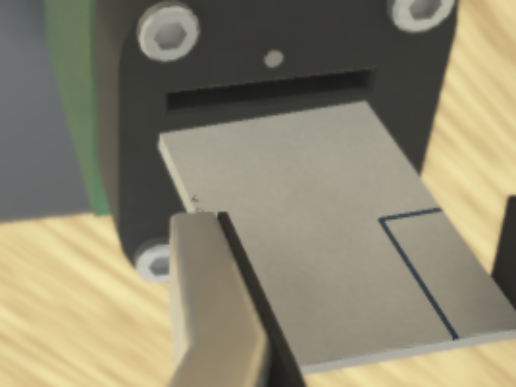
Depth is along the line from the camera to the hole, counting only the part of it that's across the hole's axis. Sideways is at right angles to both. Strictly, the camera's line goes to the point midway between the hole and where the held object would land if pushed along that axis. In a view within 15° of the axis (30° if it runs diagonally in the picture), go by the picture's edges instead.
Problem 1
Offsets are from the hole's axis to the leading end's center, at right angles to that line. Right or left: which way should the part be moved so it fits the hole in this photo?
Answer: right
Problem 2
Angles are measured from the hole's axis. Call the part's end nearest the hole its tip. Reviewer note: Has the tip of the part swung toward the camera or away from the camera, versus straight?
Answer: The tip has swung 12° toward the camera.
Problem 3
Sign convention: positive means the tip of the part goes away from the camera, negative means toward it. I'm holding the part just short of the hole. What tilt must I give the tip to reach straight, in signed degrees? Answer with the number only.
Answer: 12
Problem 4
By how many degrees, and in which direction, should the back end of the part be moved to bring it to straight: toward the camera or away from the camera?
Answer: 12°, toward the camera
